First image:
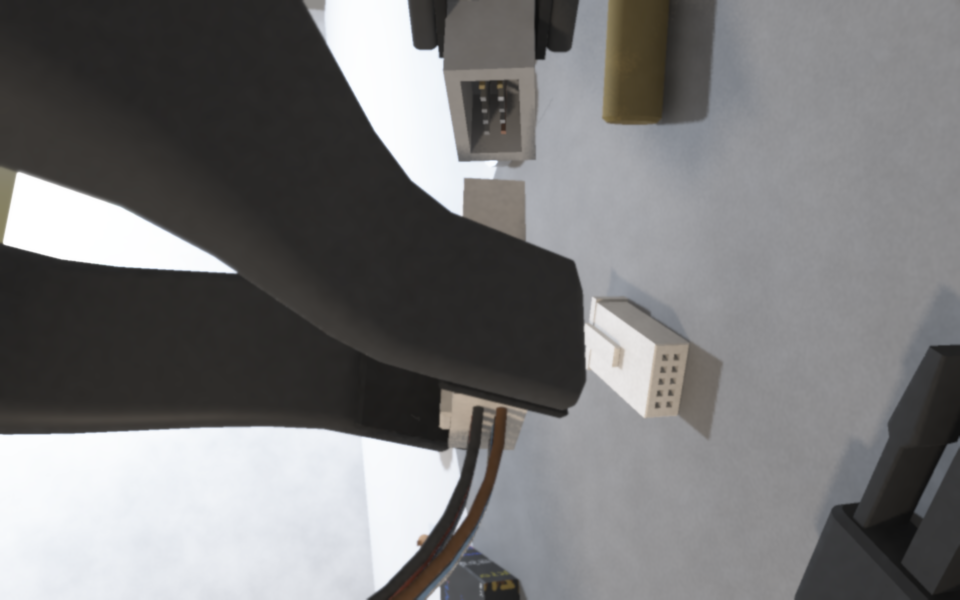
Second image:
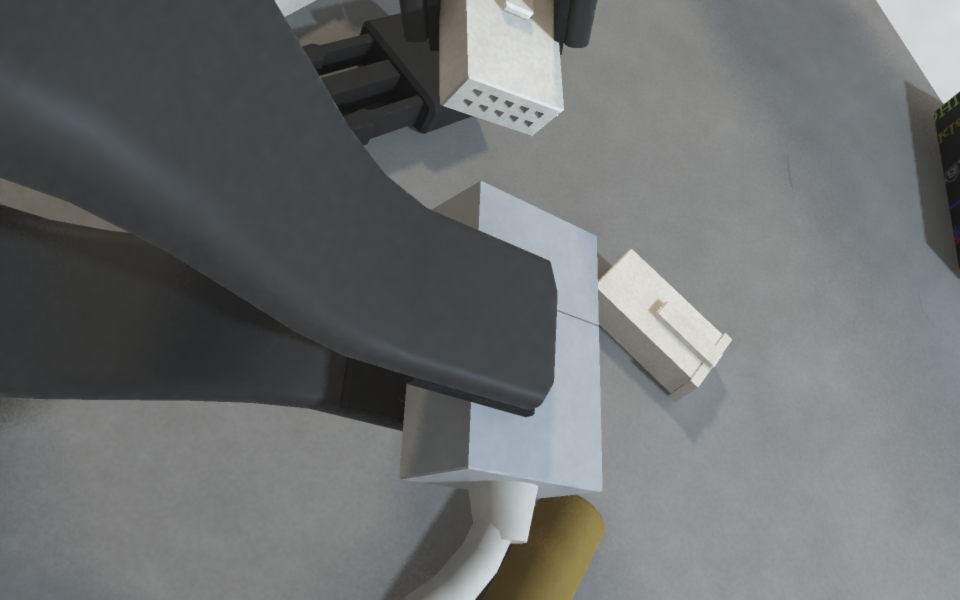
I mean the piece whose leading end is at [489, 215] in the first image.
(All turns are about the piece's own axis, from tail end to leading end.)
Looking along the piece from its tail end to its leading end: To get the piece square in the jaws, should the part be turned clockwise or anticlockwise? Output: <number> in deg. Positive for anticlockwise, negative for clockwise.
-31.6

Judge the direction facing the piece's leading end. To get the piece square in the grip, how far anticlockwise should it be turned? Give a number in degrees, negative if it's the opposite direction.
31.6
